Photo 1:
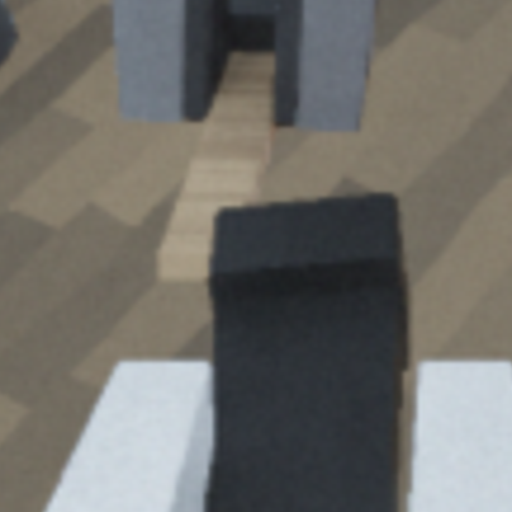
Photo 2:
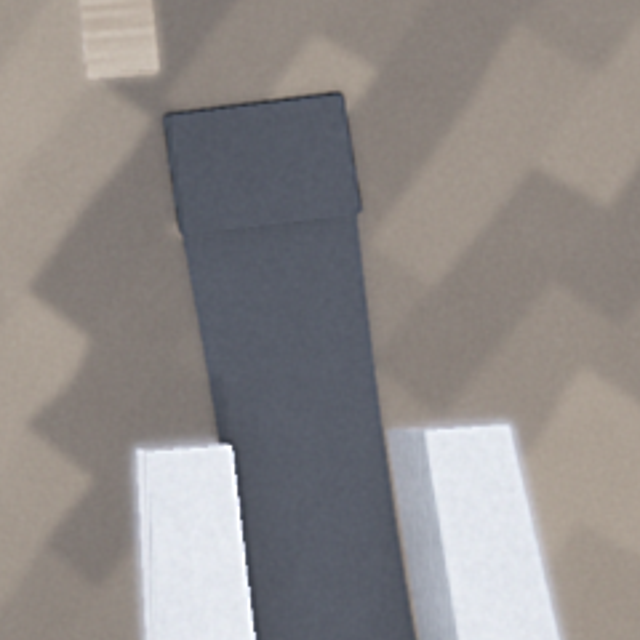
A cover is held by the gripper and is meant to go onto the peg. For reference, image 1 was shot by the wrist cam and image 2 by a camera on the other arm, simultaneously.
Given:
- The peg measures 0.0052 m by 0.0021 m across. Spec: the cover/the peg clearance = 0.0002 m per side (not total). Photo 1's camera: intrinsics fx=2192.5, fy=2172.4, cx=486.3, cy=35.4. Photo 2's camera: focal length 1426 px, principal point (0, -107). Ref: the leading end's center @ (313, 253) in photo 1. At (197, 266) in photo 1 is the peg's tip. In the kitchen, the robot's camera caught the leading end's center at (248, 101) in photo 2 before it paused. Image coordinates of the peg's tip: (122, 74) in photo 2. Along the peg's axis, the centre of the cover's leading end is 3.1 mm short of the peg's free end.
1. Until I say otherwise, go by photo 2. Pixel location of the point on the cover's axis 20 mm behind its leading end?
(293, 399)
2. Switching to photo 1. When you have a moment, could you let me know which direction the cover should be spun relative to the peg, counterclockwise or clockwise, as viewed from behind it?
Clockwise
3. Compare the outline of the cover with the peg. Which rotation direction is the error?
Counterclockwise
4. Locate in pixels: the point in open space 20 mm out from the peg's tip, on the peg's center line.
(155, 397)
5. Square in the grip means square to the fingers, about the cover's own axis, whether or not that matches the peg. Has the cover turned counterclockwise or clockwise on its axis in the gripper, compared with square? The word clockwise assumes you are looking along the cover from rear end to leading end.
counterclockwise
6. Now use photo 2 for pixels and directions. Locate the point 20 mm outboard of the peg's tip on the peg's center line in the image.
(152, 366)
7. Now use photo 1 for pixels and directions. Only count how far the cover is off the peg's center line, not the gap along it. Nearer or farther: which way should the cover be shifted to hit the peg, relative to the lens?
Farther
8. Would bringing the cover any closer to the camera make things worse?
Yes
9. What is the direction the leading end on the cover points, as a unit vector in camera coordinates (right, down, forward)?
[-0.05, -0.47, 0.88]
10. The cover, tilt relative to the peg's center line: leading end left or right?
left
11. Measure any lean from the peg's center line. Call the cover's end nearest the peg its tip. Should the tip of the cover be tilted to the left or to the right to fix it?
The tip should be tilted to the right.
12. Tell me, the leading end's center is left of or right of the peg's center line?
right
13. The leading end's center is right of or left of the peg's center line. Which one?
right
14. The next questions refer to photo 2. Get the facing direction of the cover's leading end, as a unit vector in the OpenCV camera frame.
[-0.12, -0.98, 0.17]
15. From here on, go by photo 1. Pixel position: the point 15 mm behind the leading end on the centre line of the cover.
(307, 387)
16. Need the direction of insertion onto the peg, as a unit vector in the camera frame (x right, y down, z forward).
[0.00, -0.30, 0.95]
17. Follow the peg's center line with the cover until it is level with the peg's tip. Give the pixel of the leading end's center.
(316, 236)
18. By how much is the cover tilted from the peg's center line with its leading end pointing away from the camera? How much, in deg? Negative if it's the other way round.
-9
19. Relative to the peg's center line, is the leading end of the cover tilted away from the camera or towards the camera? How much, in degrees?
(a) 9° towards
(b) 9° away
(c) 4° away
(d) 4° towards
a
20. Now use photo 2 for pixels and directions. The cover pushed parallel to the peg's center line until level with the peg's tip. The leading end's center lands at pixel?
(242, 57)
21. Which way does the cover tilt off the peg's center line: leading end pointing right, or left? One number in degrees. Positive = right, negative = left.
-1
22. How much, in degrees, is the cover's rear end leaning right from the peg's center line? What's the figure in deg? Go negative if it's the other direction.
1
